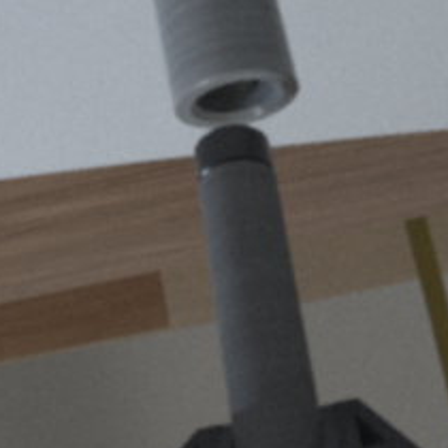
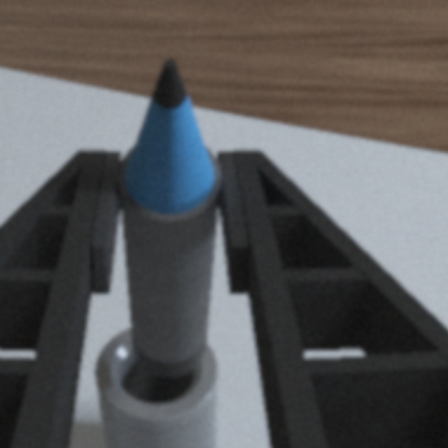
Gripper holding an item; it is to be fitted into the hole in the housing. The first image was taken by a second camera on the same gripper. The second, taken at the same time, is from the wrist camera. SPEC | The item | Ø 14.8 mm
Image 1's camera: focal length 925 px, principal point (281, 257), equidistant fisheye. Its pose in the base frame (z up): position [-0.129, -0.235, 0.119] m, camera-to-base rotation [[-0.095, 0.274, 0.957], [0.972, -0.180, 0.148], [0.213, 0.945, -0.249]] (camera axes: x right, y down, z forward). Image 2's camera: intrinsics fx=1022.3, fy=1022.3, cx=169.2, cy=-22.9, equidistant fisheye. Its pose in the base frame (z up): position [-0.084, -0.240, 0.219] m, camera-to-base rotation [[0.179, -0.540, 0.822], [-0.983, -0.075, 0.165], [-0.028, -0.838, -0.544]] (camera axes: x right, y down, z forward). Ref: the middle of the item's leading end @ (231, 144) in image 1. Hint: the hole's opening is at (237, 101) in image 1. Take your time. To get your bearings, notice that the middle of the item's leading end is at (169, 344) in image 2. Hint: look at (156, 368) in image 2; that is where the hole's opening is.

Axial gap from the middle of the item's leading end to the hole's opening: 8.7 mm
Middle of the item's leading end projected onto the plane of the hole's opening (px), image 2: (170, 369)
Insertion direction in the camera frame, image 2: [0.03, 0.84, 0.54]
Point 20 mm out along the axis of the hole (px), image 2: (152, 309)
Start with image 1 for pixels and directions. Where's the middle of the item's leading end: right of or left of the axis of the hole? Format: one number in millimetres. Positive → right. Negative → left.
-2.9
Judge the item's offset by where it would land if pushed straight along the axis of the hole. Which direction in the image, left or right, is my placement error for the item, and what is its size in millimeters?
Left, 2.9 mm
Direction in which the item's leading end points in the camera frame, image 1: [-0.16, -0.86, 0.49]
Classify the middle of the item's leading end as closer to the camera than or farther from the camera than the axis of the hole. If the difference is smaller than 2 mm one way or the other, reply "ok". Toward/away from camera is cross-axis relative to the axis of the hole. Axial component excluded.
ok
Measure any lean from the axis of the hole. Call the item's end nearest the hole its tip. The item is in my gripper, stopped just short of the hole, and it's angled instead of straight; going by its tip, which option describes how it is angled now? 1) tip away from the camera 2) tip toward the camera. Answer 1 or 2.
1
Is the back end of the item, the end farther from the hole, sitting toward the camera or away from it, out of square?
Toward the camera
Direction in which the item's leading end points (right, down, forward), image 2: [0.00, 0.67, 0.75]
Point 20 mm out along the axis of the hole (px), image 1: (257, 195)
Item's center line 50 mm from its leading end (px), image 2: (169, 230)
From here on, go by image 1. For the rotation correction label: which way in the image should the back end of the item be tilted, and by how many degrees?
Right, 2°
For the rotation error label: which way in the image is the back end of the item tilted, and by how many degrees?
Left, 2°
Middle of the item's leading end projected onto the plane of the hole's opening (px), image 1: (222, 104)
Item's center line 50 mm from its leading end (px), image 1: (270, 382)
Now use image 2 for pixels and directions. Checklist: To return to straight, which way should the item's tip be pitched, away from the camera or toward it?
The tip should be pitched 15° toward the camera.
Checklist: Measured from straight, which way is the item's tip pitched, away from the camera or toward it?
The tip is pitched 15° away from the camera.
